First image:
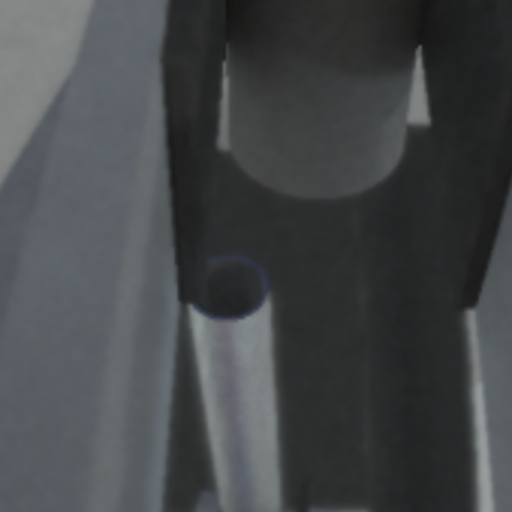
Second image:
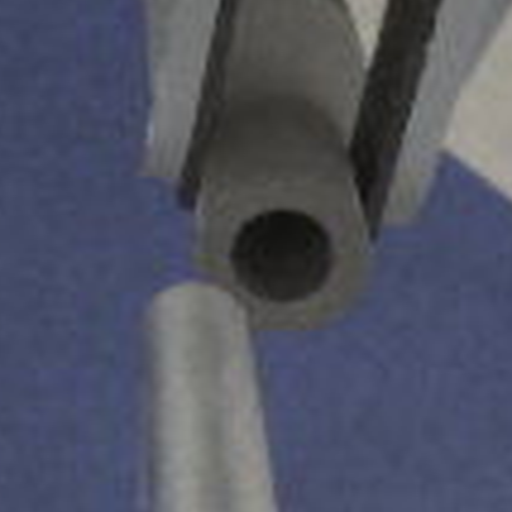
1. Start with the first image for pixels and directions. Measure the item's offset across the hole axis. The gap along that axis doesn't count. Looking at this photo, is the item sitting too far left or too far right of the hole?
It's sitting too far left.
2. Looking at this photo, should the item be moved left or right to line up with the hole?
It should be moved right.
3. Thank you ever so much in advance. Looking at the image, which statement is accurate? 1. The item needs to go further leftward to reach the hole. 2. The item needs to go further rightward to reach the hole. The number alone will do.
2
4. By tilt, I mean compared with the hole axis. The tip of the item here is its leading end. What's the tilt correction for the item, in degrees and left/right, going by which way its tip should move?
3° right
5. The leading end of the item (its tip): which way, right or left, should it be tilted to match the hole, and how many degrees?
Right, 3°
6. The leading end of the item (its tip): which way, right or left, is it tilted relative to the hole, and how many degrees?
Left, 3°
